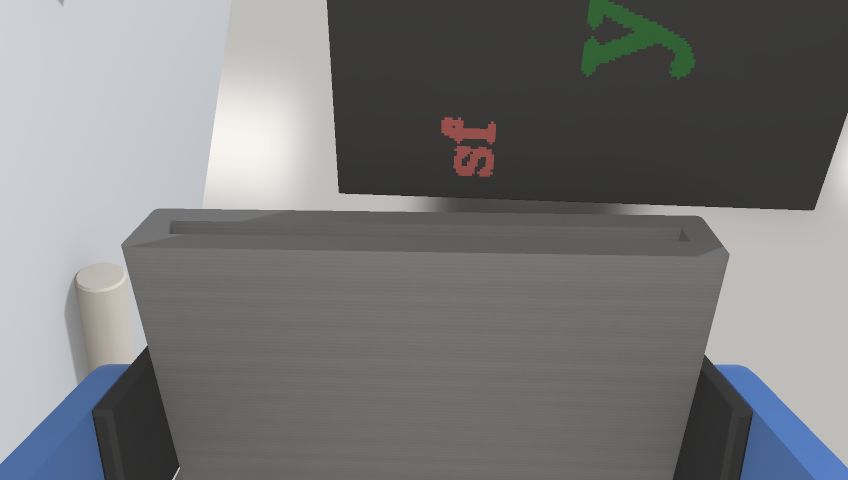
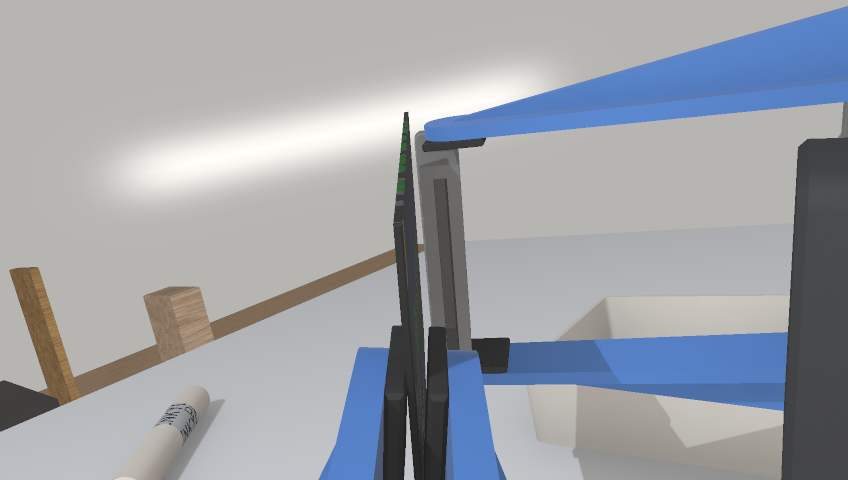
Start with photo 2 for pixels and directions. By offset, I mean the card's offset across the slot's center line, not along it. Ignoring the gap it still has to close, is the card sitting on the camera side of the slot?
Yes
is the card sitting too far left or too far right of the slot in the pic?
too far left
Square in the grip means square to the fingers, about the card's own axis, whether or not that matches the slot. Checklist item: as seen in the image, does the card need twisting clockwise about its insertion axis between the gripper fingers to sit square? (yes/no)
Yes
